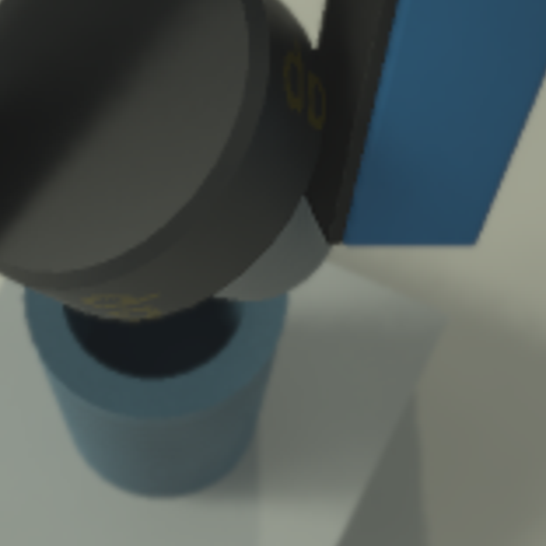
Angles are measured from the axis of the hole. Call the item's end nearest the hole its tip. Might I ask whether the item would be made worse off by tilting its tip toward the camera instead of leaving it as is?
No
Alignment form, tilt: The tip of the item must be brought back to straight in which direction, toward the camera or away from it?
The tip must be brought back 4° toward the camera.
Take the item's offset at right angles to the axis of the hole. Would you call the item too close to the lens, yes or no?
Yes
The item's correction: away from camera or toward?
Away from the camera.
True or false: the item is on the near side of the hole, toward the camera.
True
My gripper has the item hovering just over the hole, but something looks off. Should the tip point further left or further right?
Further left.
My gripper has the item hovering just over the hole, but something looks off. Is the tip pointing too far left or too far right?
Too far right.
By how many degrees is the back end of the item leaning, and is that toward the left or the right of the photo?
28°, toward the left.
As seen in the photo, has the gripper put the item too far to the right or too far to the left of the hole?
It has put it too far to the right.
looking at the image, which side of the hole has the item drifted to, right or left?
right
